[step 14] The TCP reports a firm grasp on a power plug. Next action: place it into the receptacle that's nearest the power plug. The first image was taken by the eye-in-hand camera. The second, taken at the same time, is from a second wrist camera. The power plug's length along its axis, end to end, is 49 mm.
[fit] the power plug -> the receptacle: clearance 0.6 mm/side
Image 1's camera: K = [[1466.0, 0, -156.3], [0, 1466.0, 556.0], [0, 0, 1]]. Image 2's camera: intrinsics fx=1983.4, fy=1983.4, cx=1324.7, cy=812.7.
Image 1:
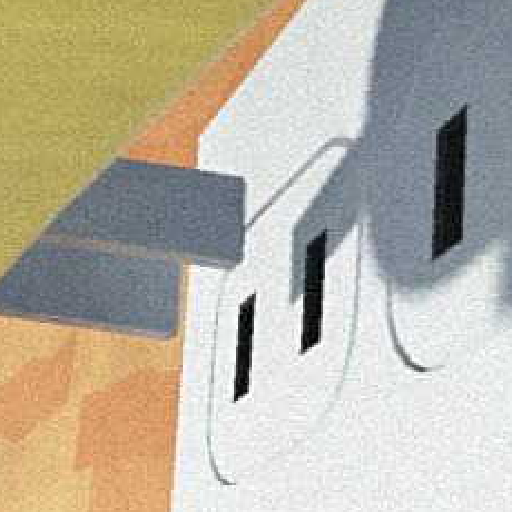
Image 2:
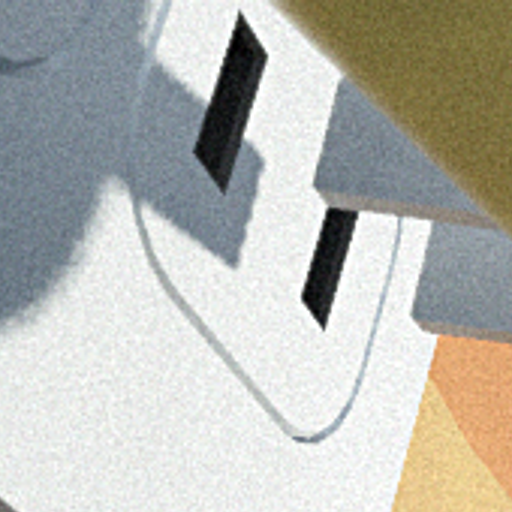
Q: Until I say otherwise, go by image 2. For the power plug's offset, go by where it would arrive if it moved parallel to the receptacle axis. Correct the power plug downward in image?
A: No
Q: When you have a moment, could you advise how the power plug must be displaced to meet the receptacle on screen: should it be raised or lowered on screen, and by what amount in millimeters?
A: Raised, 1 mm
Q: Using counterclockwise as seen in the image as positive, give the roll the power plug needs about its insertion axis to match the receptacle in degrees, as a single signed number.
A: -4
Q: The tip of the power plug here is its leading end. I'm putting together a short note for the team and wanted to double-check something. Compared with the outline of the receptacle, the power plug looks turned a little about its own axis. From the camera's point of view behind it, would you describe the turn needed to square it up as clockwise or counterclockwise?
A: Clockwise
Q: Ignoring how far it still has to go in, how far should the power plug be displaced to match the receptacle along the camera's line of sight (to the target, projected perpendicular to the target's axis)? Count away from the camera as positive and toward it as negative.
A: +4 mm
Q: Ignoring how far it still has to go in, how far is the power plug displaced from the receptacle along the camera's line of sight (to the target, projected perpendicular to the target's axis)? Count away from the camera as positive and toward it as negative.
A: -4 mm
